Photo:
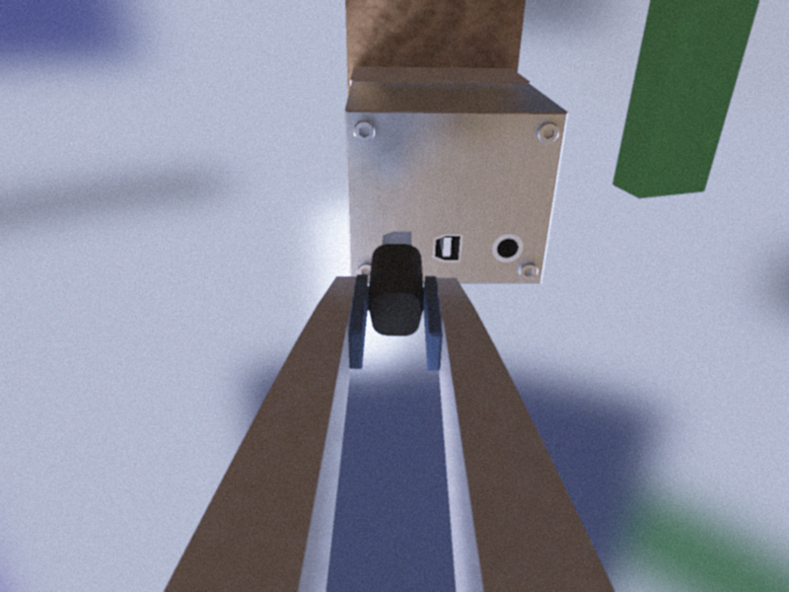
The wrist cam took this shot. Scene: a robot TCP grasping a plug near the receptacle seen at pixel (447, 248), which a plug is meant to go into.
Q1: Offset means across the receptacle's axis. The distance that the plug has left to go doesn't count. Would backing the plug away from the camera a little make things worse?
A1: No
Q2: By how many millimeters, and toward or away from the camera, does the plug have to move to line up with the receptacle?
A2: 18 mm away from the camera.
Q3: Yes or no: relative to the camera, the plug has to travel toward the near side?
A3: No
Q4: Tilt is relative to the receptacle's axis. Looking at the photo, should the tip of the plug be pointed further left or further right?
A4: It should be pointed further left.
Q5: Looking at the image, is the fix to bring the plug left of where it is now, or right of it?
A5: The fix is to bring it right.
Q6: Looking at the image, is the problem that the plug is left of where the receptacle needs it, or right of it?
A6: It's left of it.
